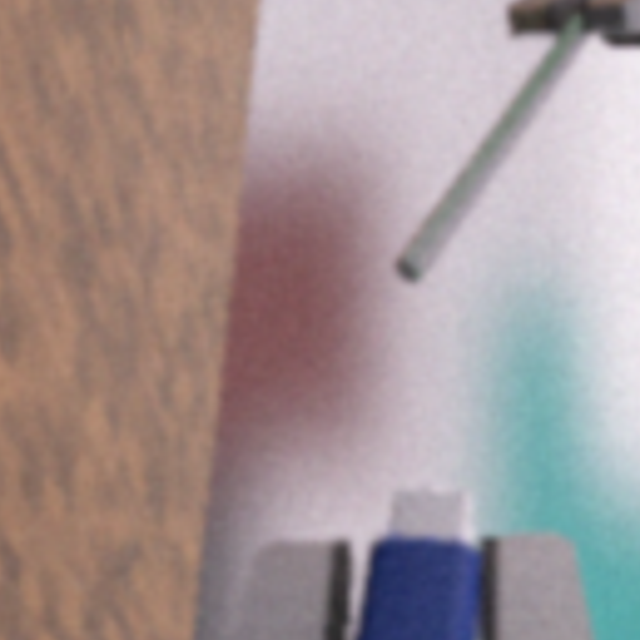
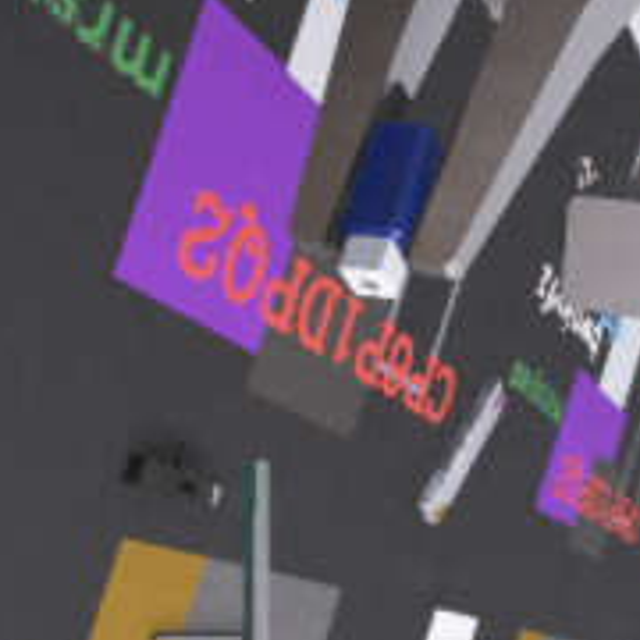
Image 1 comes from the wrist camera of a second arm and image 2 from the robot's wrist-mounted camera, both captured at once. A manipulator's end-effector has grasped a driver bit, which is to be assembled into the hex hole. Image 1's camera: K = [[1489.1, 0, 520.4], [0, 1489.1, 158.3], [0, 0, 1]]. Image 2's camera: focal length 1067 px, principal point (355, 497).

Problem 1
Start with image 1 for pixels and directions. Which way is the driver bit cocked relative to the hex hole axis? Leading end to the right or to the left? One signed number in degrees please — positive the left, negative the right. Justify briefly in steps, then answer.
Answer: Leading end at (407, 273)
30 mm back along its center line: (526, 104)
If it were straight, that would be at (441, 86)
The difference has a component of 87.1 px to the right
At about 8.3 px/mm, that's 87.1 / 8.3 = 10.5 mm
Its rear end leans asin(10.5 / 30) = 20° that way, so its leading end points to the left
=> 20
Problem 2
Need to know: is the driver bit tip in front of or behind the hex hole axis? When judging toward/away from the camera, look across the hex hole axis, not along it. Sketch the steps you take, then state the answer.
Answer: Image 1: leading end at (407, 273), hex hole at (435, 508)
Image 2: leading end at (256, 463), hex hole at (367, 284)
Let g be the gap along the axis, d the offset away from image 1's camera, and s the offset to the right in image 1
s ≈ -6.4 mm
In image 1 it looks 23.8 mm out along the axis: 0.85 g - 0.52 d - 0.01 s = 23.8
In image 2 it looks -6.9 mm across the axis (right is positive): -0.63 d + 0.78 s = -6.9
Solving: g = 29.8 mm, d = 3.0 mm
=> behind
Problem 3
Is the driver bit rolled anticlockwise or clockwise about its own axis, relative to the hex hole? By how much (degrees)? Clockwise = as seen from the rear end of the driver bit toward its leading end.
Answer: Unclear from this view: somewhere between 49° clockwise and 5° clockwise. I'd look again from closer, or from another side.
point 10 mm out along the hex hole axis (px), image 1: (448, 418)
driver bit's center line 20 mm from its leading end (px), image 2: (256, 603)
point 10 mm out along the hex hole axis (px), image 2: (346, 347)
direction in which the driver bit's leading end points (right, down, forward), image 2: [-0.03, -0.92, 0.39]
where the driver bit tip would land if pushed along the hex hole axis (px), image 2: (320, 273)
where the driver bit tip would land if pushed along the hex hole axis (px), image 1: (363, 515)
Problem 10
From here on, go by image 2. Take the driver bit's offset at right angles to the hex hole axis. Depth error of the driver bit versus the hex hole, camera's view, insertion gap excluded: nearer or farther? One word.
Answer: farther
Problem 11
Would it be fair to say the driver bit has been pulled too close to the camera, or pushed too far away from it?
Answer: pushed
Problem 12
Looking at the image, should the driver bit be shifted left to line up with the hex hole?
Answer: No
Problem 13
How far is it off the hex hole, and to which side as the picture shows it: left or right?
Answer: 6.8 mm to the left
